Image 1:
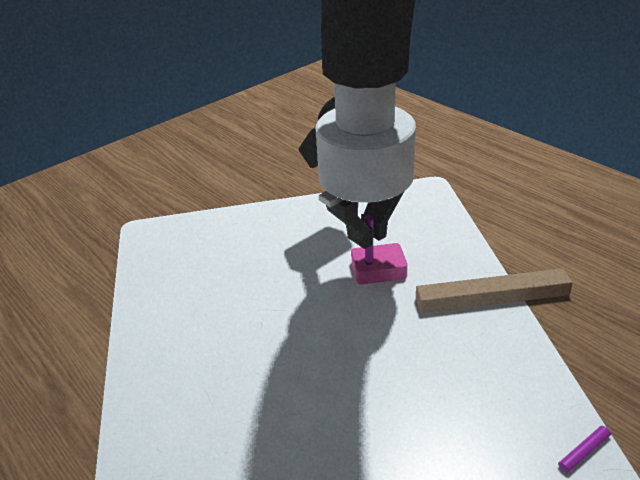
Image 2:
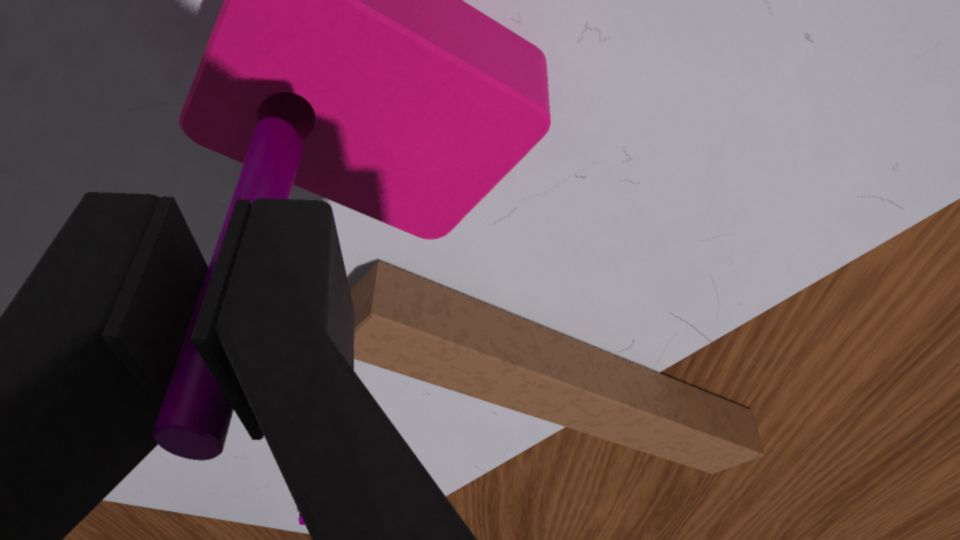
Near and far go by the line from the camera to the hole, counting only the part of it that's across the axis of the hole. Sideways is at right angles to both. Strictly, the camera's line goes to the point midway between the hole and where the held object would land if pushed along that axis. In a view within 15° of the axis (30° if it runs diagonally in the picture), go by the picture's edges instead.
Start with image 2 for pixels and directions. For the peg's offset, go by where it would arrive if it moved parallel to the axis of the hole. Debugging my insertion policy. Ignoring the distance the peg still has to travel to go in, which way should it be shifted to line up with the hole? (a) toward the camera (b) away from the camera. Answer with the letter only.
a
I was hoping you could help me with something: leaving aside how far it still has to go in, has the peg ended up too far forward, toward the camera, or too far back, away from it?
back
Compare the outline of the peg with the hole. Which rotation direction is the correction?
Clockwise
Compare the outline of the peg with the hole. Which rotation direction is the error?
Counterclockwise
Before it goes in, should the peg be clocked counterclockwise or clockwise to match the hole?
clockwise
